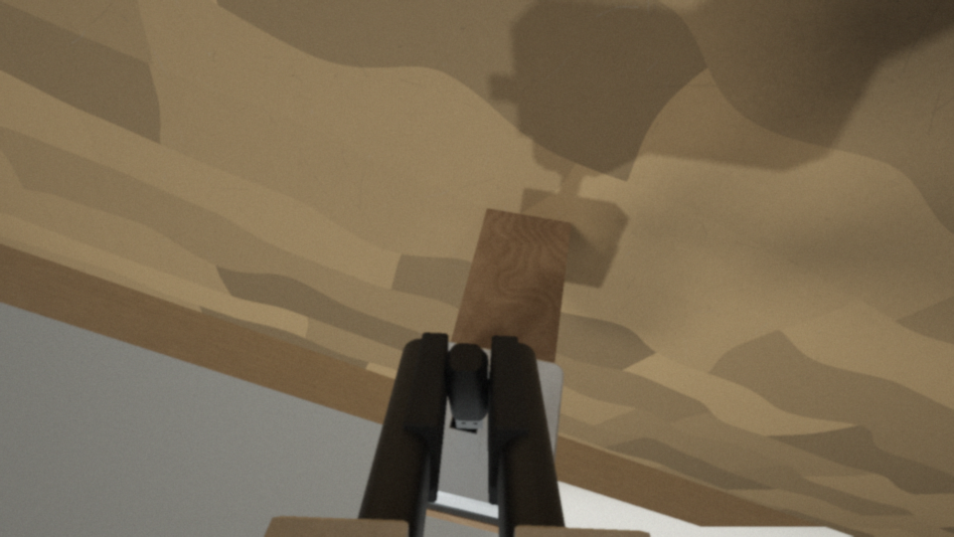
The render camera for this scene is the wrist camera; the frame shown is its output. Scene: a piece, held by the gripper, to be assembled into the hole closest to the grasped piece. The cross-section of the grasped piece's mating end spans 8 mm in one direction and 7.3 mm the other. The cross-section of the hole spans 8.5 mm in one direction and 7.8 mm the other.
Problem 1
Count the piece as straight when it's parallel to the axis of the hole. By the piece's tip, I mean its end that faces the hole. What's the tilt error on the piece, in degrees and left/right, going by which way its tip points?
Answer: 2° right

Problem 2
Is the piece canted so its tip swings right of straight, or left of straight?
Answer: Right

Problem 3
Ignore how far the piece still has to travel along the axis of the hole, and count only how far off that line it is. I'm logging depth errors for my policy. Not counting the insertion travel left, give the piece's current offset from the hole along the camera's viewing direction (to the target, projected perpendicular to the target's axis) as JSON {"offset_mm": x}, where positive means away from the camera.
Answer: {"offset_mm": -0.6}

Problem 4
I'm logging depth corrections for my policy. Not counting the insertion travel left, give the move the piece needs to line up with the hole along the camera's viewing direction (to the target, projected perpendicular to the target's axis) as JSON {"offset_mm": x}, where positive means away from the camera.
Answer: {"offset_mm": 0.6}

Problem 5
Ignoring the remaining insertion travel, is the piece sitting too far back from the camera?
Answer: No.

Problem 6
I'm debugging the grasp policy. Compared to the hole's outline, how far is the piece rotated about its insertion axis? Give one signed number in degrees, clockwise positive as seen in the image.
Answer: -10°

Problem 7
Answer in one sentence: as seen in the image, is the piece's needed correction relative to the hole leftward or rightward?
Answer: Its needed correction is leftward.
